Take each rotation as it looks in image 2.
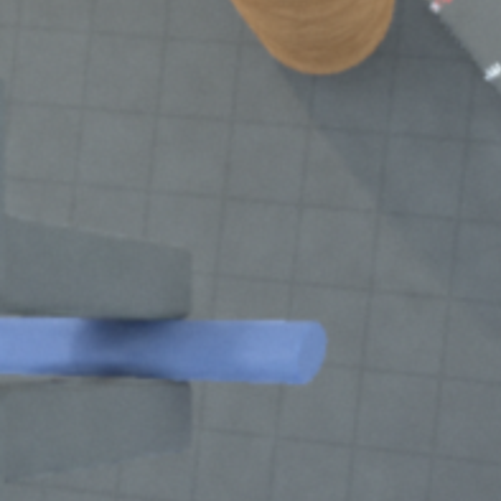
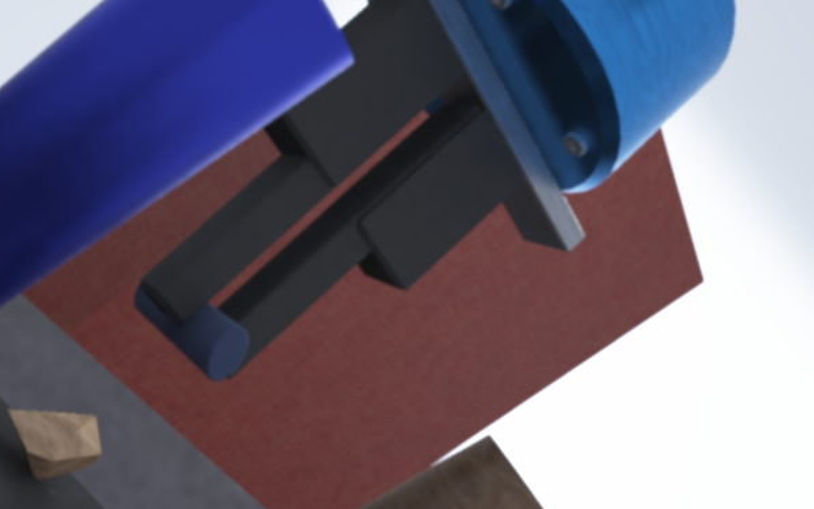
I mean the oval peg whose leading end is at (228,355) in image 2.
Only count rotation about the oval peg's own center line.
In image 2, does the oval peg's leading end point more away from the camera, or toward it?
toward

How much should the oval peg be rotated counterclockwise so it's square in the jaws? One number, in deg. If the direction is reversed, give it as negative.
-19

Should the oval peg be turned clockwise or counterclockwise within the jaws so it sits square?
clockwise
